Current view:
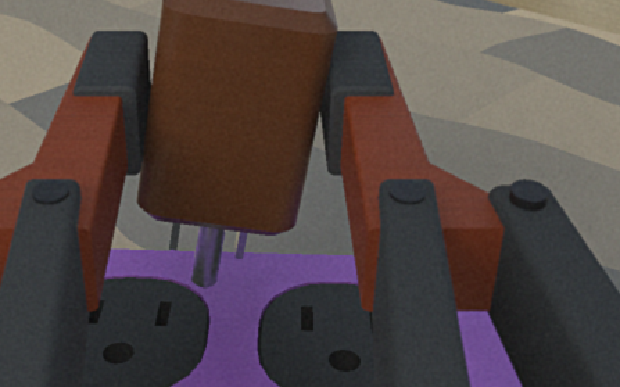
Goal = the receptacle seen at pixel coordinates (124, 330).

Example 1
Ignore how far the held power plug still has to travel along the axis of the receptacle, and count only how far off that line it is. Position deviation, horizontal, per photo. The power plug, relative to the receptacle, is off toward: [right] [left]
Right
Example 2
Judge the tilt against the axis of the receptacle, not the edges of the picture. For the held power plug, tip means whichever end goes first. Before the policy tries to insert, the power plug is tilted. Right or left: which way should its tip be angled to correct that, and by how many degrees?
Right, 9 degrees
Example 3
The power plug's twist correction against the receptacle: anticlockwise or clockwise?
The twist correction is clockwise.
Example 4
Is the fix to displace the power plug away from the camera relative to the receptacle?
No
